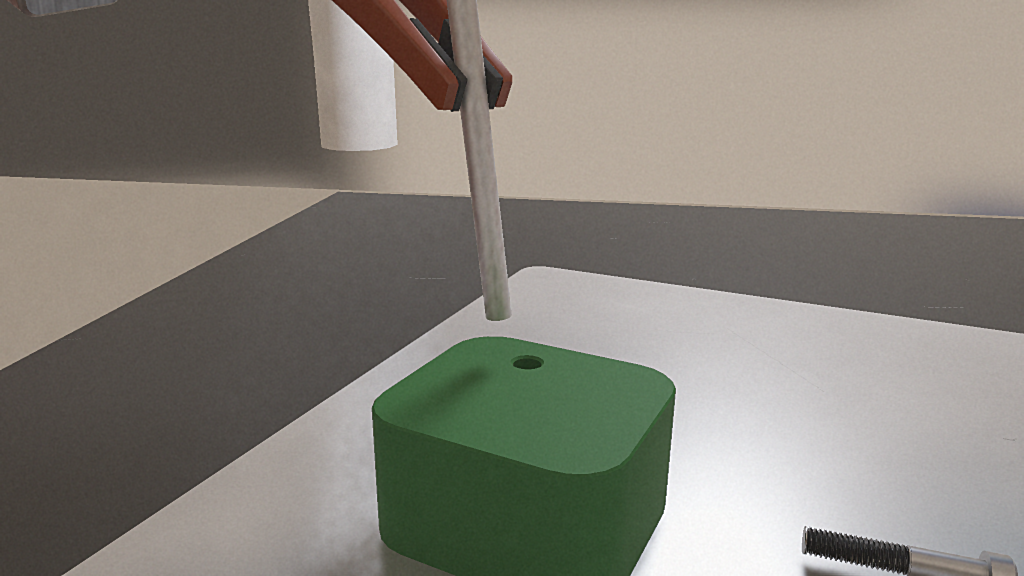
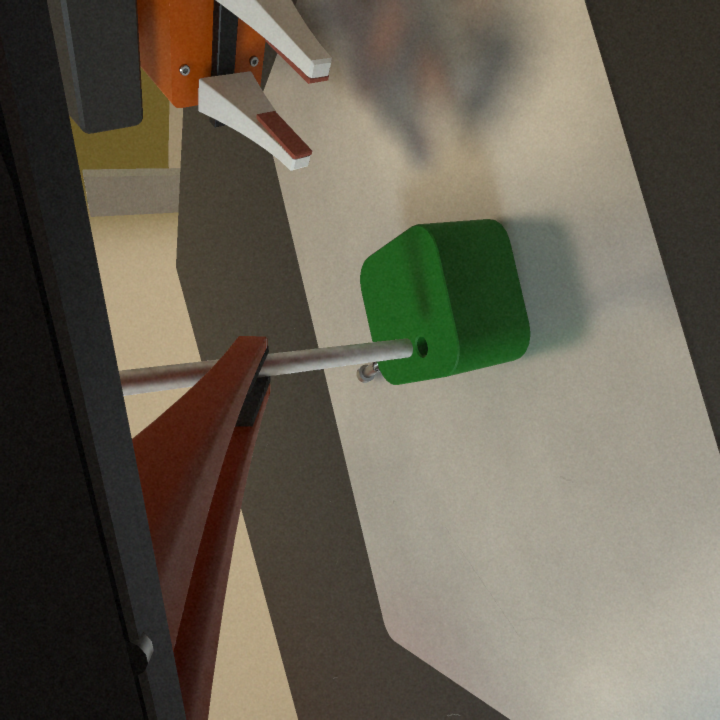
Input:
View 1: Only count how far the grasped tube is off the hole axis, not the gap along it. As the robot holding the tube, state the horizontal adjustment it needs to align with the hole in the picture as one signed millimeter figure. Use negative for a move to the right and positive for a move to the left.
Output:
-6.8 mm
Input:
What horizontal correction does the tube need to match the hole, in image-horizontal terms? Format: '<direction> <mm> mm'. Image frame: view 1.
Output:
right 6.8 mm
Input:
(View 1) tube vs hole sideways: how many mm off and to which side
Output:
6.8 mm, left
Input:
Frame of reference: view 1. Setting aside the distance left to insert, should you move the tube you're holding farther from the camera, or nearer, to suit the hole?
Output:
Nearer
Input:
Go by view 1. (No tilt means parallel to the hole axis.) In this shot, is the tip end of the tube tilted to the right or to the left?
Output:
It's tilted to the right.
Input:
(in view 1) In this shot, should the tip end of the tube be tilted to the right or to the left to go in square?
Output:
It should be tilted to the left.
